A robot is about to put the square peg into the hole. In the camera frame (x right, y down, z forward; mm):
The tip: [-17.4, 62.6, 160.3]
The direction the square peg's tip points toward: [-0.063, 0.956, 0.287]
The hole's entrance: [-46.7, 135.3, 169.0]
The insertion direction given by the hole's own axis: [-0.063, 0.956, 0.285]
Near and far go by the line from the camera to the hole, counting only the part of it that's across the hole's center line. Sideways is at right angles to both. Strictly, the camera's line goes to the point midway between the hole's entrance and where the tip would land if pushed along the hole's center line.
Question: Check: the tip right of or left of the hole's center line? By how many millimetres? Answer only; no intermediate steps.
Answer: 26.6 mm right
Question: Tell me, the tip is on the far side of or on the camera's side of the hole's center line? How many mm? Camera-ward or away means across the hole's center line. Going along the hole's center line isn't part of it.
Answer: 7.9 mm to the far side
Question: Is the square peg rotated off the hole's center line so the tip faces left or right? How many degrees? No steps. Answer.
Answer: 0°
